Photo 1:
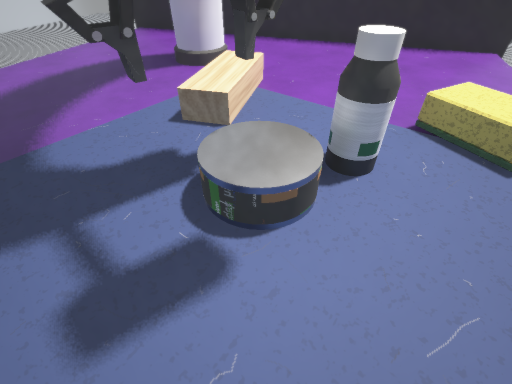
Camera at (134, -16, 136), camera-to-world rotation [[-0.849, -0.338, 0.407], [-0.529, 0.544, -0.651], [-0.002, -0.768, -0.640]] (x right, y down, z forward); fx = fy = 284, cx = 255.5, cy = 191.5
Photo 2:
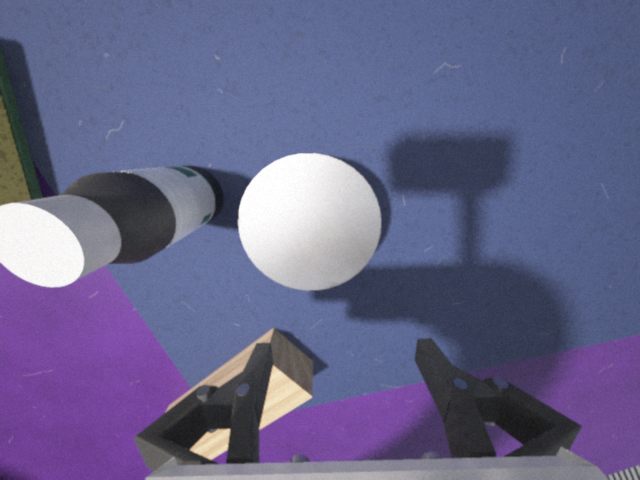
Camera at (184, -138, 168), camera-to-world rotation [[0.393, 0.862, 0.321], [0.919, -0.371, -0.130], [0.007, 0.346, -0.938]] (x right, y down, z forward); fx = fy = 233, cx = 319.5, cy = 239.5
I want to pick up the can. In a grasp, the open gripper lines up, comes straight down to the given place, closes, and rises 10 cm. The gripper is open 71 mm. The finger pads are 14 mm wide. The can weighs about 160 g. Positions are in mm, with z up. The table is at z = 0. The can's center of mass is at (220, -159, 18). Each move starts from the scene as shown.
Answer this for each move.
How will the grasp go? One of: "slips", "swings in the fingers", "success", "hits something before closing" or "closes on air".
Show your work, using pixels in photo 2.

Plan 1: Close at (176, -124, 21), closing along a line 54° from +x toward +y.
Open fingertips: (274, 116) and (394, 146)
Their height above the table: 21 mm
Way in: clear.
Between the pads: nothing. They close 7 mm to the side of it.
Answer: closes on air

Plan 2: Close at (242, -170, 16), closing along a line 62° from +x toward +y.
Open fingertips: (258, 249) and (358, 257)
Their height above the table: 16 mm
Way in: a finger hits the can at (363, 267).
Answer: hits something before closing
